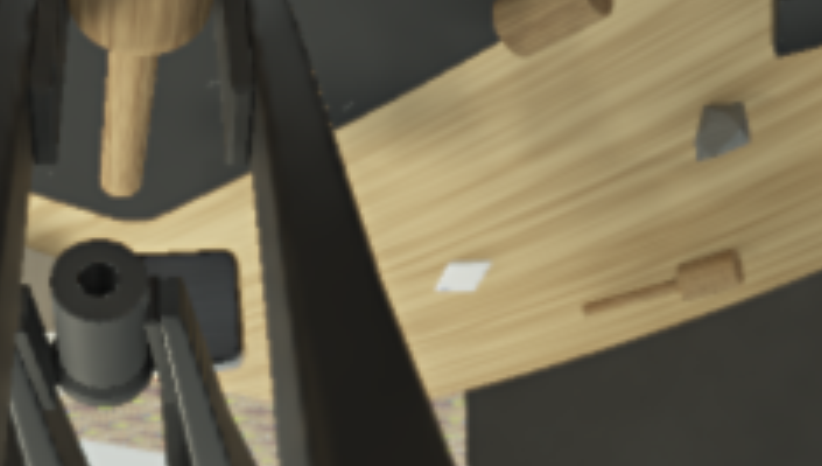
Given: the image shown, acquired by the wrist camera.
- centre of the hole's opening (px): (98, 278)
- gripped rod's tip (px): (121, 179)
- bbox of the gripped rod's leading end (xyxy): [100, 162, 141, 197]
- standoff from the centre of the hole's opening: 22.7 mm
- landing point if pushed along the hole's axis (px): (122, 256)

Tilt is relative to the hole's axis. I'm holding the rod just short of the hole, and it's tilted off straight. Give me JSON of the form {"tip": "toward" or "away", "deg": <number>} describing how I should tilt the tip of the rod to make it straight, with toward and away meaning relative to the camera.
{"tip": "toward", "deg": 5.5}

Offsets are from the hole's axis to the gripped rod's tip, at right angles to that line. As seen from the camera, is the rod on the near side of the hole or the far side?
far

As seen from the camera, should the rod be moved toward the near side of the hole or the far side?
near
